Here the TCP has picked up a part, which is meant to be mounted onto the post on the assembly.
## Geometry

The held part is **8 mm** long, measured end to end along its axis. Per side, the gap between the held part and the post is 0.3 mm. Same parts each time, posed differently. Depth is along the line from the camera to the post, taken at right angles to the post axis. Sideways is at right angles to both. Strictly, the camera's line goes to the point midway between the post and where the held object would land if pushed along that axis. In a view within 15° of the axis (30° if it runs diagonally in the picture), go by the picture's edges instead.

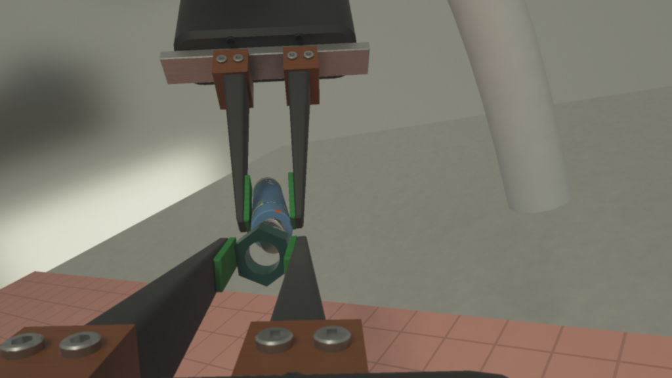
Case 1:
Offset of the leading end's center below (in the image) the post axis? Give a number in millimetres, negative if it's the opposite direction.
-0.3

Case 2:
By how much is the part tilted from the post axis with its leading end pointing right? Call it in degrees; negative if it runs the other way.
8

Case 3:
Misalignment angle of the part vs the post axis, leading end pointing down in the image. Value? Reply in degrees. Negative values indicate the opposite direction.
-1

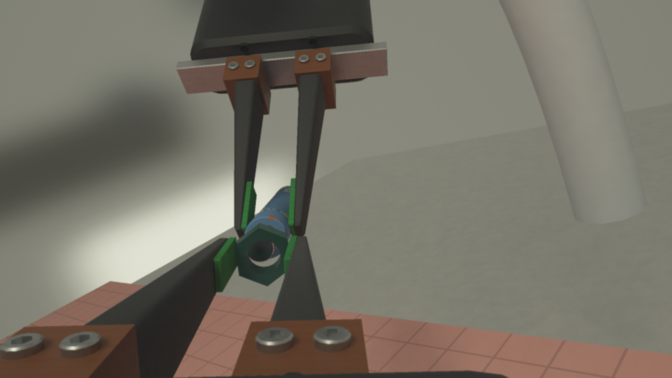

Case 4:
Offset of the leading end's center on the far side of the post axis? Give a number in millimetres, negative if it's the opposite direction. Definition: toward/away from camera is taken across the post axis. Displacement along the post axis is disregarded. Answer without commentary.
-1.5

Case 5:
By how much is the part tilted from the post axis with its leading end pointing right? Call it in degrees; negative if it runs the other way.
-5

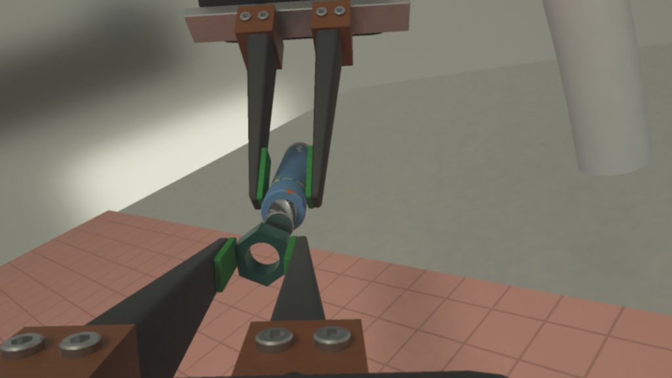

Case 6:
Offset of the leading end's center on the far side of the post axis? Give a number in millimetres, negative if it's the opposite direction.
7.7

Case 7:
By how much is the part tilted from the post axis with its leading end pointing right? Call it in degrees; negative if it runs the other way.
2

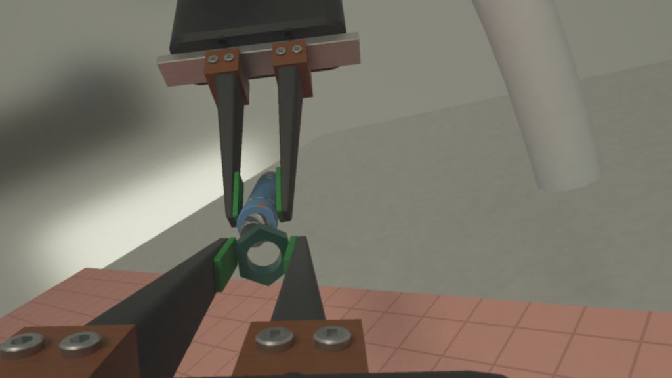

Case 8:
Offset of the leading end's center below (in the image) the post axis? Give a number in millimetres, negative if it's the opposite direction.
-0.4

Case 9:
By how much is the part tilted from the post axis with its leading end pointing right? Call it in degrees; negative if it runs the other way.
-5

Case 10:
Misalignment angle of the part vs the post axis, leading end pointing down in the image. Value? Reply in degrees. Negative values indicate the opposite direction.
0

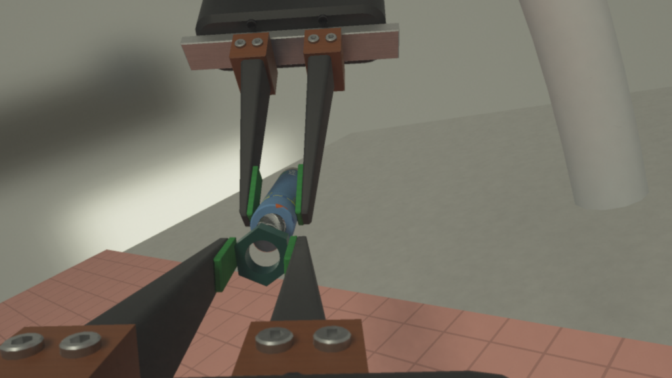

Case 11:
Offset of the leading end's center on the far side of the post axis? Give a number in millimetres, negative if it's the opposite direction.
3.4

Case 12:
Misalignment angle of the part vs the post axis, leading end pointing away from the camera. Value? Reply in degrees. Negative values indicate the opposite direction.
2

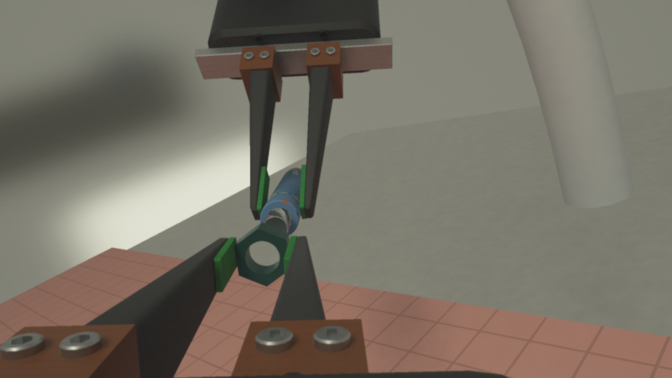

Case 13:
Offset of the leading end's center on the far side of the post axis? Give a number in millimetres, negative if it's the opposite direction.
0.0

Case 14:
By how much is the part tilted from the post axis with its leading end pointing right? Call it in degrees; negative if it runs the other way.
0

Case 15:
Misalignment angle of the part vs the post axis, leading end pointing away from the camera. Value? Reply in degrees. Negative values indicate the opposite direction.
0

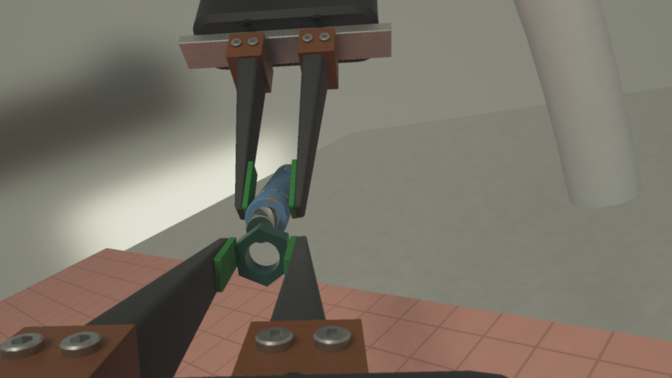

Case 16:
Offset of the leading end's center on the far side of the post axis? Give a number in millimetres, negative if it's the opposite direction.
2.8

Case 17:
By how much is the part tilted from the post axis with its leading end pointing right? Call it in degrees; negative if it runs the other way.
0

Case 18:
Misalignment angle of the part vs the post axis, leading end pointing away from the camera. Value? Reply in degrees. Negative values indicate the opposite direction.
0

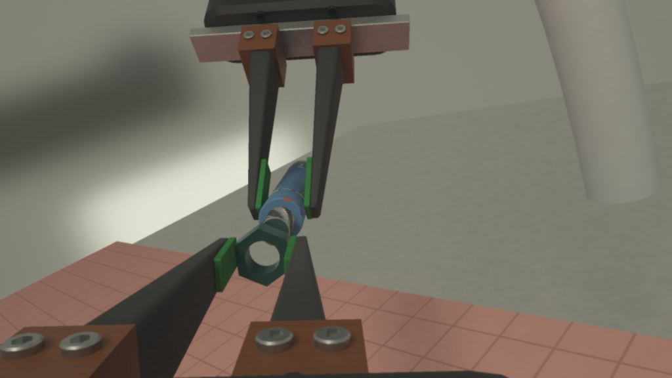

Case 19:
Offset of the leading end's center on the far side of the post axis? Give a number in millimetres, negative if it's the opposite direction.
6.4

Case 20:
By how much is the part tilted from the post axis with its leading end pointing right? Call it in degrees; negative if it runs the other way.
-1

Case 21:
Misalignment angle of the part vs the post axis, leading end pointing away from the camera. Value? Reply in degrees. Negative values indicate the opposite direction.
1
